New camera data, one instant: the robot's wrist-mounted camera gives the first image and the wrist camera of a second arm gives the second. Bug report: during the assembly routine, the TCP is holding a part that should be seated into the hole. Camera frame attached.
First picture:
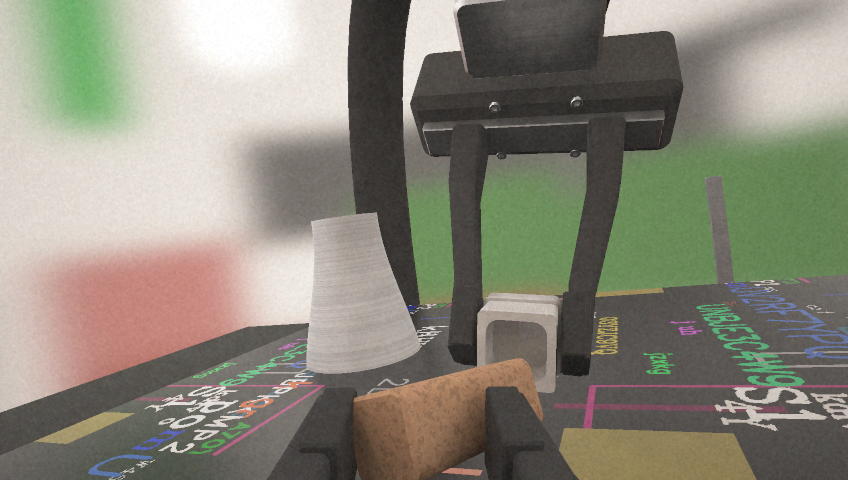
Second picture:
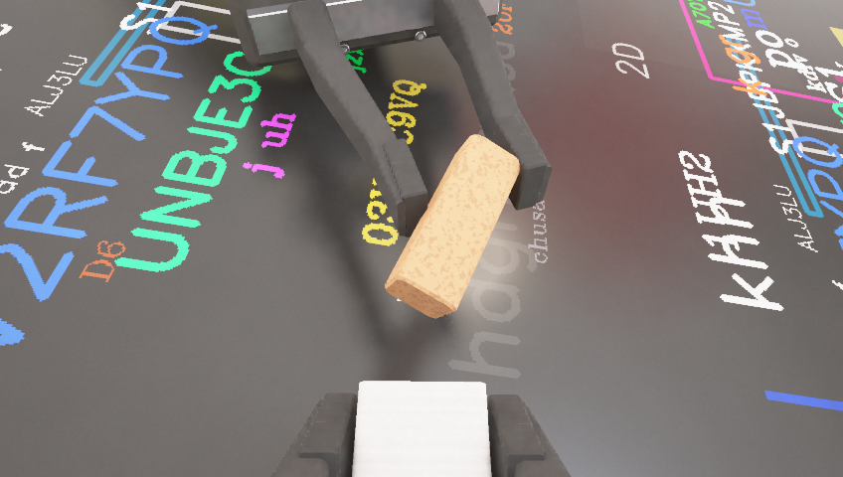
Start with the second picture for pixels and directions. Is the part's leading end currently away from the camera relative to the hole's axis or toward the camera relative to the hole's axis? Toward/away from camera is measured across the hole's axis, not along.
away
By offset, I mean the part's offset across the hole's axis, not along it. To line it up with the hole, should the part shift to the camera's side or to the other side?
the camera's side
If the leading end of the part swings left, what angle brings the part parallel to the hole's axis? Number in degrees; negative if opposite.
-25
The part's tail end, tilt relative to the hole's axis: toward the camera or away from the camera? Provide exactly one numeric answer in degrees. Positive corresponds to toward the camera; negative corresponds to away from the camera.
+6
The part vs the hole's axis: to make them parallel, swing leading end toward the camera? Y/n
yes
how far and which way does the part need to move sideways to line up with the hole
1 mm right
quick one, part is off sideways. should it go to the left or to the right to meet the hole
to the right
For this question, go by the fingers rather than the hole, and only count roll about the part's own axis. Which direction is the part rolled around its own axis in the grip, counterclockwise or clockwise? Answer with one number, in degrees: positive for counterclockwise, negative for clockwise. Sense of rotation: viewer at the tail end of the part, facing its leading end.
+16
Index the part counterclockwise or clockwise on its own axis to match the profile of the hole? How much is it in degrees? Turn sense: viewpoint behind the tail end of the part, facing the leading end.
21 degrees clockwise
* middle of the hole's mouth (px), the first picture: [515, 350]
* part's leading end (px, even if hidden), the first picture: [510, 394]
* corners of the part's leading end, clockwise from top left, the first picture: [479, 369], [527, 359], [544, 421], [494, 427]
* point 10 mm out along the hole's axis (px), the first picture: [511, 360]
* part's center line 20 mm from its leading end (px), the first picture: [464, 410]
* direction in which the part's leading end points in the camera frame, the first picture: [0.66, 0.06, 0.75]
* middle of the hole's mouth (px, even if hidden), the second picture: [422, 397]
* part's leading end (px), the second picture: [417, 300]
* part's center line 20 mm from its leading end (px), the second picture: [450, 234]
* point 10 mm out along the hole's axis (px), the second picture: [422, 351]
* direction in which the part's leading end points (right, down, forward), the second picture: [-0.43, 0.81, -0.40]
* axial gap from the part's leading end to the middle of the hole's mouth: 24 mm
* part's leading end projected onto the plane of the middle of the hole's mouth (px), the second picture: [416, 402]
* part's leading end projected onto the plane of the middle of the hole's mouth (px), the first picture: [519, 365]
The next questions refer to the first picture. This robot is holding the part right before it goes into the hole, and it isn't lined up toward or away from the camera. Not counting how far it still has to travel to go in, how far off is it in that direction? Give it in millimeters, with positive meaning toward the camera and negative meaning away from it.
-4 mm
